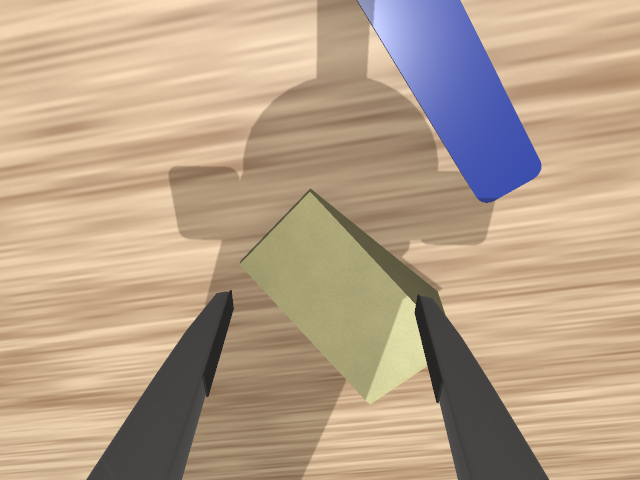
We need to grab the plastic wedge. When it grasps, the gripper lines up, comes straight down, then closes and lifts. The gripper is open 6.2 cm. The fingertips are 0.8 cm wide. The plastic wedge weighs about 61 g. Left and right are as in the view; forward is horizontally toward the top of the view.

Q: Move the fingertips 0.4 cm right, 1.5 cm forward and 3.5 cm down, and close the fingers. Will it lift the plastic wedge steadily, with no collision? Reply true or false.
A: false
